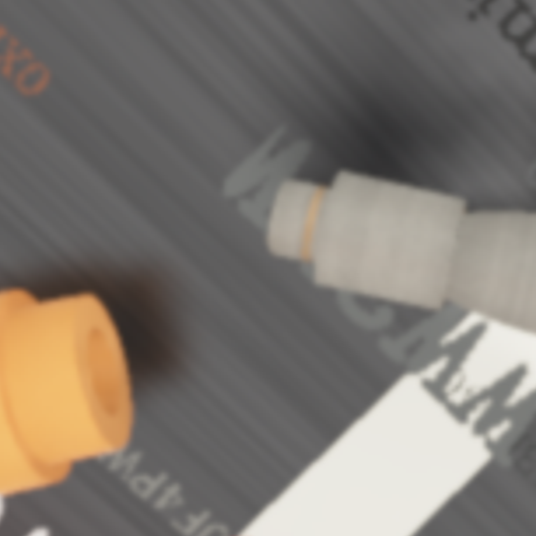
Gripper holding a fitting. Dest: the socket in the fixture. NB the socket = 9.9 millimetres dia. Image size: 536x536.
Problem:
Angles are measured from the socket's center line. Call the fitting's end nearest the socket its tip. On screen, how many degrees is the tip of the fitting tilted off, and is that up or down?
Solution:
24°, up
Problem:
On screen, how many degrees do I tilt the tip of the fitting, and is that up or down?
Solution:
24°, down
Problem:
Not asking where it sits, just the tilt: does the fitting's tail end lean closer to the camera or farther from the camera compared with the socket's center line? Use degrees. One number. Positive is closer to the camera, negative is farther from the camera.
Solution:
5
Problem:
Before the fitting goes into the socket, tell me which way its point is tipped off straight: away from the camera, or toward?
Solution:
Away
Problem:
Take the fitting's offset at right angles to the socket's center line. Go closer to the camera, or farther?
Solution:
Closer.
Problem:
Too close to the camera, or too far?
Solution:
Too far.
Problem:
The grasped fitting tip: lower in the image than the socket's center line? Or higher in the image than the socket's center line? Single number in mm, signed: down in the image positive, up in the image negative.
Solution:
-13
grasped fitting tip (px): [279, 216]
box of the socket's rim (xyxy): [86, 327, 119, 415]
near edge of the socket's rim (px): [90, 377]
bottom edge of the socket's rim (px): [114, 415]
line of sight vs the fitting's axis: 79 degrees
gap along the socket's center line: 22 mm
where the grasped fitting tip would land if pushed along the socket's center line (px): [84, 253]
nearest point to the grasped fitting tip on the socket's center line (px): [301, 330]
